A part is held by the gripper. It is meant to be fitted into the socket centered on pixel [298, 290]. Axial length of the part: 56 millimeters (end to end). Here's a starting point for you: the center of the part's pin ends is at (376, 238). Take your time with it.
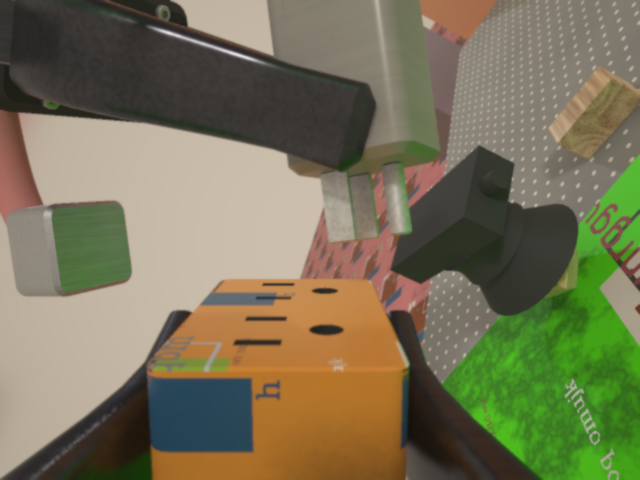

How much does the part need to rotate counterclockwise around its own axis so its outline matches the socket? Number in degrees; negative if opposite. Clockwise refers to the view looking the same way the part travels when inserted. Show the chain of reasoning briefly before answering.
Across its tip, its midline runs from (343, 242) to (411, 233)
Matched to the socket, that would run from (339, 242) to (412, 233)
So it's rolled about 28° clockwise
Answer: 28
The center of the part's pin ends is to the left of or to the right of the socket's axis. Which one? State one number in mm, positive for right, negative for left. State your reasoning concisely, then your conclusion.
Tip at (376, 238), socket at (298, 290)
Gap along the axis ≈ 12.0 mm
Pushed straight in, it lands at (375, 290)
Its miss has a component of 76.6 px right
Scale that way ≈ 4.43 px/mm
Offset = 76.6 / 4.43 = 17.3 mm
Answer: 17.3
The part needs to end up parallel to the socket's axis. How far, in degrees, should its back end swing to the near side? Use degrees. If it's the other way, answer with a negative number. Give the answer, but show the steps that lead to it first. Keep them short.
If it were straight, the part would be seen about 82° from end-on
It's seen about 90° from end-on
Its back end leans 90 - 82 = 8° to the far side, so its tip points to the near side
Answer: 8
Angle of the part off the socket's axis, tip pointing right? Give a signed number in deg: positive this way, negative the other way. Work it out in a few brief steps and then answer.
Tip at (376, 238)
50 mm back along its center line: (347, 17)
If it were straight, that would be at (380, 0)
The difference has a component of 31.1 px left
At about 4.63 px/mm, that's 31.1 / 4.63 = 6.7 mm
Its back end leans asin(6.7 / 50) = 8° that way, so its tip points right
Answer: 8
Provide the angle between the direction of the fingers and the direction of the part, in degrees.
63°
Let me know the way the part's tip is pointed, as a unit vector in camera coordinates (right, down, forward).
[0.13, 0.99, -0.02]
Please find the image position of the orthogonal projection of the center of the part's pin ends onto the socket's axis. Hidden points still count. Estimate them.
(298, 238)
